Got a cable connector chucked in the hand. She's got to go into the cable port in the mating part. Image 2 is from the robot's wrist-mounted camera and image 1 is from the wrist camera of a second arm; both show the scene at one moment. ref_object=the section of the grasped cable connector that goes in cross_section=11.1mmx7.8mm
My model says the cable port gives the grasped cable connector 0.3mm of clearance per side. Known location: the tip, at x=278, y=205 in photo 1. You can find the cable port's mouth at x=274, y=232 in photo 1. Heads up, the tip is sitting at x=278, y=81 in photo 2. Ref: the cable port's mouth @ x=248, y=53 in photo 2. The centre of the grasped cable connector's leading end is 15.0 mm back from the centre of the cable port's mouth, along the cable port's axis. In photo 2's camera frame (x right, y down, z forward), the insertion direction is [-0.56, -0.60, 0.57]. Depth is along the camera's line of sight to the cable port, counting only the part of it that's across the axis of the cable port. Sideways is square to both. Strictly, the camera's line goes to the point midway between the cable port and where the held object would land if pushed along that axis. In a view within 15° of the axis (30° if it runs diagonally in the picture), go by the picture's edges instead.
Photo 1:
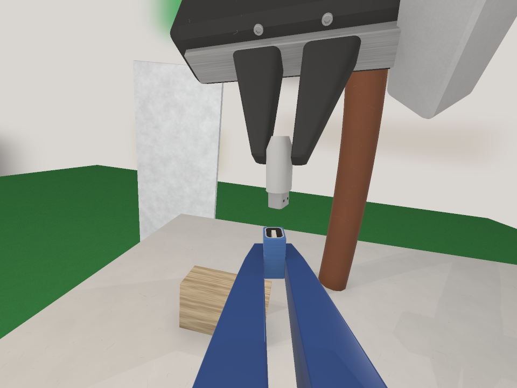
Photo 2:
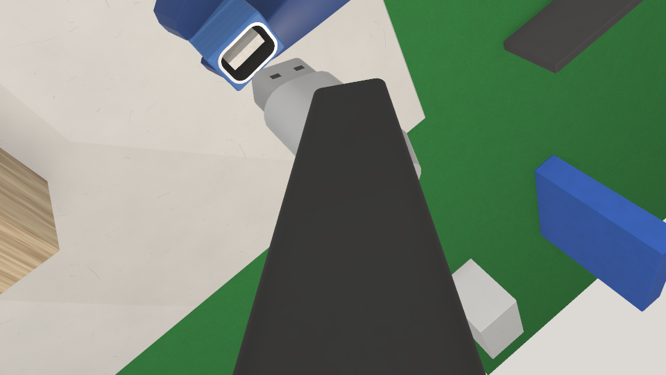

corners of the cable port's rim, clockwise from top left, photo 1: x=265, y=227, x=280, y=227, x=283, y=237, x=266, y=237
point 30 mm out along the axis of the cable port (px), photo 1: x=275, y=176
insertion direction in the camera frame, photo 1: [0.00, 0.97, 0.26]
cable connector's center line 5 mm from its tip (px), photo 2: x=292, y=93
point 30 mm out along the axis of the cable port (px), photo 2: x=327, y=127
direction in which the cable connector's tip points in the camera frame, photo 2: [-0.57, -0.59, 0.57]
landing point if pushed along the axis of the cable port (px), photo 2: x=243, y=48
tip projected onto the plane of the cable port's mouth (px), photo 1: x=277, y=232
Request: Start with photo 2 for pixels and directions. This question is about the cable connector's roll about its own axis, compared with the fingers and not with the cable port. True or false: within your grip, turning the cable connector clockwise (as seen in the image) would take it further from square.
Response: True
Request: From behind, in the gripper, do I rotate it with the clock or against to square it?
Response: against
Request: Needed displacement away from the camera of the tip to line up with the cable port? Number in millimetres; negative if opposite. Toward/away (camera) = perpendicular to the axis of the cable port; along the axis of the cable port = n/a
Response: 2
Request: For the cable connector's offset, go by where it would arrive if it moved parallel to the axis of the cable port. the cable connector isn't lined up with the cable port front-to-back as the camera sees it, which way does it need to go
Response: back, away from the camera
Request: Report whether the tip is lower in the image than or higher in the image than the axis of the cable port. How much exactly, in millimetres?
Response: 0 mm
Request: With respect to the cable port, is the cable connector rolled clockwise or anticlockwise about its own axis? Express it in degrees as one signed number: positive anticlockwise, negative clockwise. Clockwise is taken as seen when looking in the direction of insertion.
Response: -30.8
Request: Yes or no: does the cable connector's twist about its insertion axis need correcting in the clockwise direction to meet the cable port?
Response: No
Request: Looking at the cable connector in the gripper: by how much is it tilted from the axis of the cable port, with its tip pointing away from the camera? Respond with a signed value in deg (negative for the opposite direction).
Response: -0.1
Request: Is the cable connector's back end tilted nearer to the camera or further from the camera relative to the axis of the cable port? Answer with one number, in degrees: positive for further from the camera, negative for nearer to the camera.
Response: 0.1
